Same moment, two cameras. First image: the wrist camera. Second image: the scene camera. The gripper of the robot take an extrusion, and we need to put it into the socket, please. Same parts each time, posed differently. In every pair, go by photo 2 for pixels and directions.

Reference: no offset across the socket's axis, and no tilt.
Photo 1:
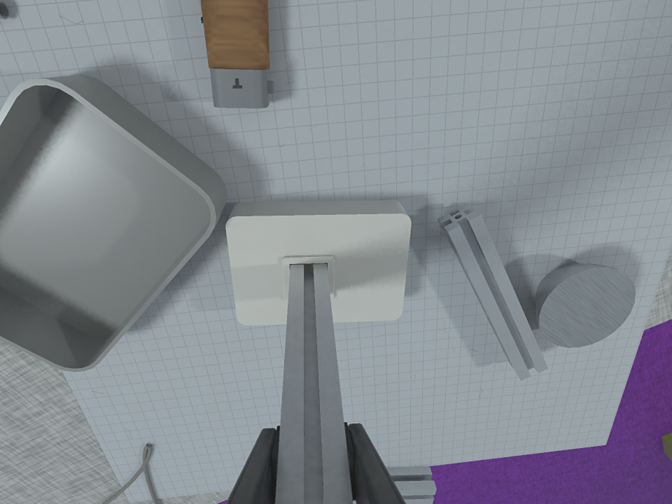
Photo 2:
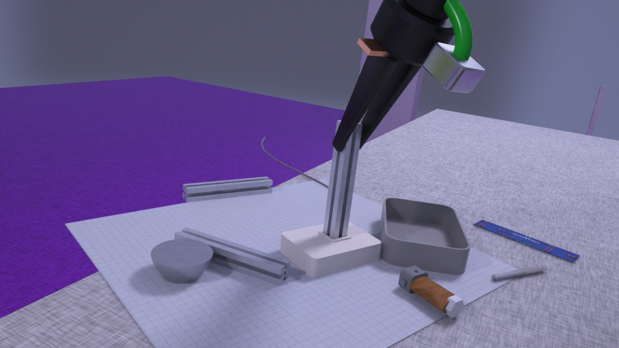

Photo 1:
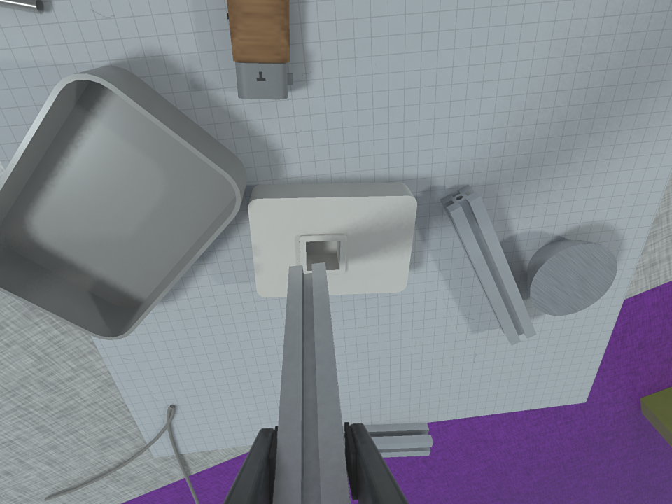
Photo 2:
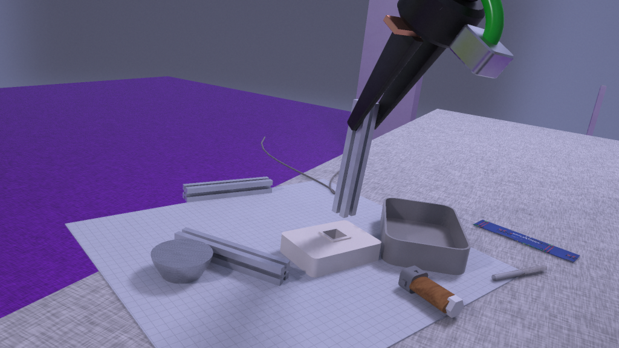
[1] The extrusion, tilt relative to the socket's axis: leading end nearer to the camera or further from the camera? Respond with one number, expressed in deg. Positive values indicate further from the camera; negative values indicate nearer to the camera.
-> 2
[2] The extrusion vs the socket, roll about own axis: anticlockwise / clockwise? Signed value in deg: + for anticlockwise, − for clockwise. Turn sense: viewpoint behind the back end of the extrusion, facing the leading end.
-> 6
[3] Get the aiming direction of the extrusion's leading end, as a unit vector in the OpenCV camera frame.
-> [-0.16, 0.92, 0.35]

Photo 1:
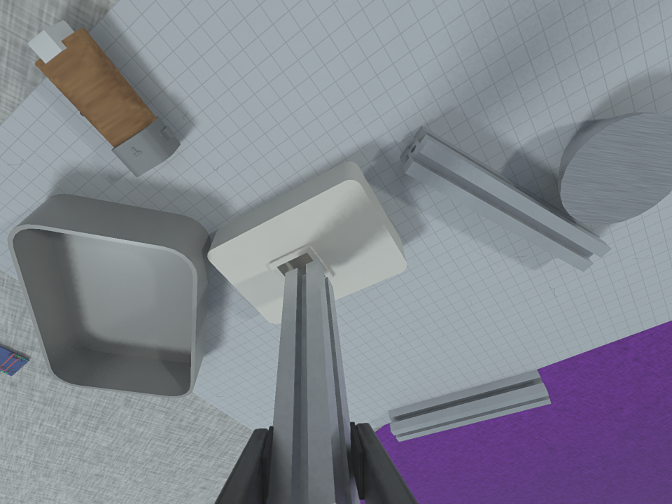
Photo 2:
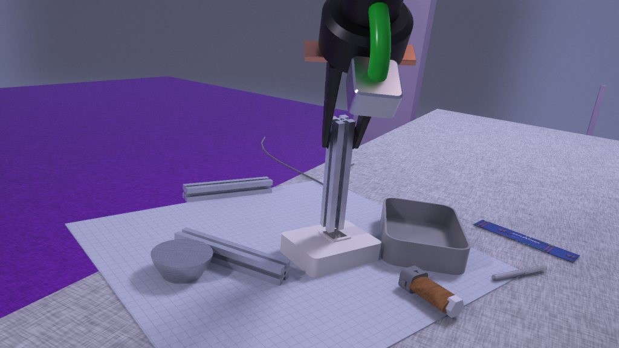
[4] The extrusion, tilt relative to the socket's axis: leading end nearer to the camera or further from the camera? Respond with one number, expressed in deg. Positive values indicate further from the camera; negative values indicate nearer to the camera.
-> 11
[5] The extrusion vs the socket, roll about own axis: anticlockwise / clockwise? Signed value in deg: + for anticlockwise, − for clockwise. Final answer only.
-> -6
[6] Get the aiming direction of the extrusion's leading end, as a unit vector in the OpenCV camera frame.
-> [-0.06, 0.87, 0.48]

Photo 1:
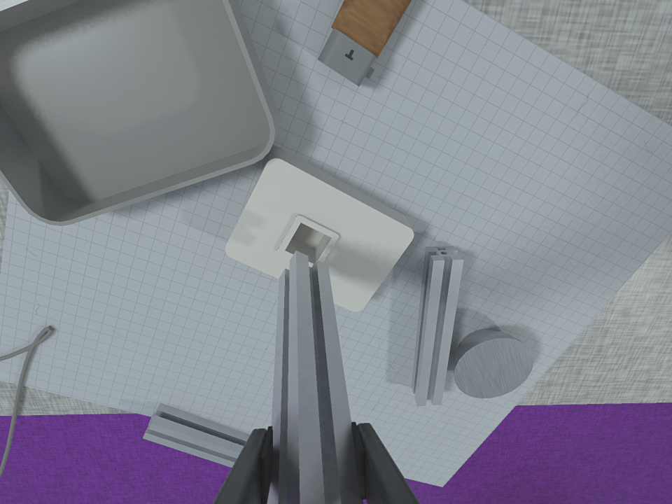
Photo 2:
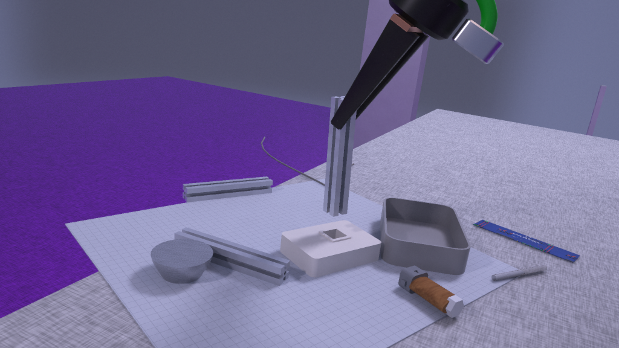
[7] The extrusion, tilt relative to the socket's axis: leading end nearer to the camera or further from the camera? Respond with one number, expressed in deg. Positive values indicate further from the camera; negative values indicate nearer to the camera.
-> 1
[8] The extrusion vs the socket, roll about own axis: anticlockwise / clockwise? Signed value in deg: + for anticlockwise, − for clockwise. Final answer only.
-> -1
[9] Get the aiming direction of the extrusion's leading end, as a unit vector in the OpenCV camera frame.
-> [-0.06, 0.94, 0.32]
